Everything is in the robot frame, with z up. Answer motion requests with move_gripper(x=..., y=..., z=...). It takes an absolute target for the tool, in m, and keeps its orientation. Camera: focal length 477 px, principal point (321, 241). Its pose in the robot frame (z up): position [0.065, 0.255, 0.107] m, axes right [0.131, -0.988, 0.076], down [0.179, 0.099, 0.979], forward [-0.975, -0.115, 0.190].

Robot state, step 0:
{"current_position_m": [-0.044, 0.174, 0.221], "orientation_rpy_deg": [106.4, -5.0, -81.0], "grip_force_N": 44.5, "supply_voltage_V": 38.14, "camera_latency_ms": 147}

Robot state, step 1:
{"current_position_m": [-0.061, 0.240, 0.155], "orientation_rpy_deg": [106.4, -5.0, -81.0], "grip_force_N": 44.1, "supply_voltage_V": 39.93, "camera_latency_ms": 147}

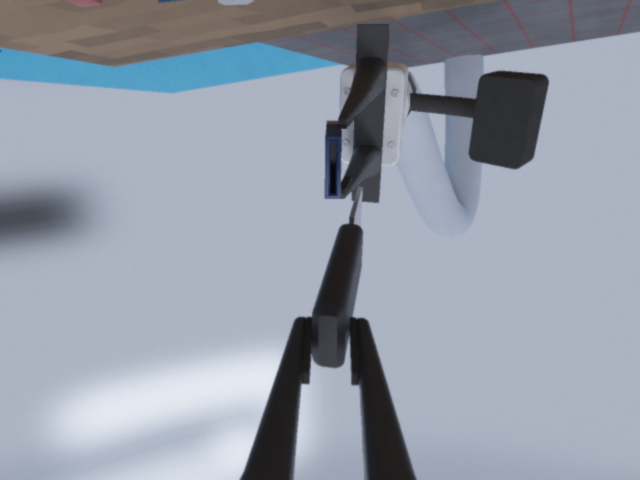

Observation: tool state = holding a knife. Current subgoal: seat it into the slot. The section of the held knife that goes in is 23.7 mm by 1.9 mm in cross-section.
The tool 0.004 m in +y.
move_gripper(x=-0.061, y=0.244, z=0.155)
